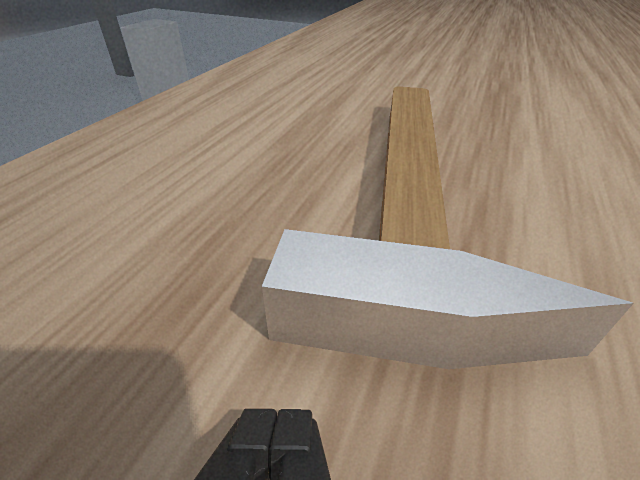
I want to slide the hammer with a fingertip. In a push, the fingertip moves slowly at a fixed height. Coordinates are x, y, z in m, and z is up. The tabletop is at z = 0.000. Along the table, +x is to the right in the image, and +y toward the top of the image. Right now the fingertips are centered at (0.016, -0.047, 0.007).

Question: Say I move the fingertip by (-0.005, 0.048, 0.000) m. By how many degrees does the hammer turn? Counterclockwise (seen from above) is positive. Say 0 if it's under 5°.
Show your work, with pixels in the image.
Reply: The push goes from (277, 423) to (274, 280).
In the image, it goes mostly up.
The center of mass is at (402, 279). Projected to the push's height, it's at (400, 290).
The push's line passes left of the center of mass.
Pushing up, left of the center of mass, turns it clockwise.
Answer: -22
